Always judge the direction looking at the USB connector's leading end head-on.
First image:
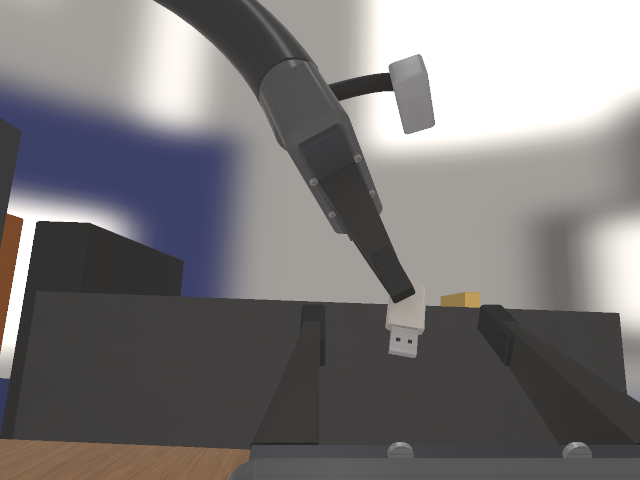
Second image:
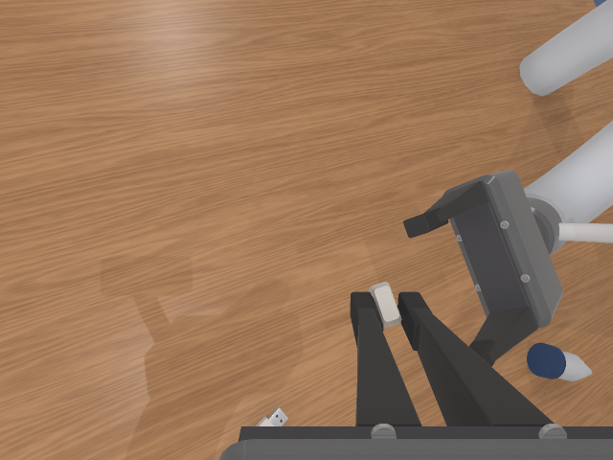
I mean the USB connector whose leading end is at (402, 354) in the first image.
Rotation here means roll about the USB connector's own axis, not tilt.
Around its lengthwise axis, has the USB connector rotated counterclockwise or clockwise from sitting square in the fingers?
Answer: Clockwise
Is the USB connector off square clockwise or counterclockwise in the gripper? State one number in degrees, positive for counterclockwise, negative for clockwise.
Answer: -17
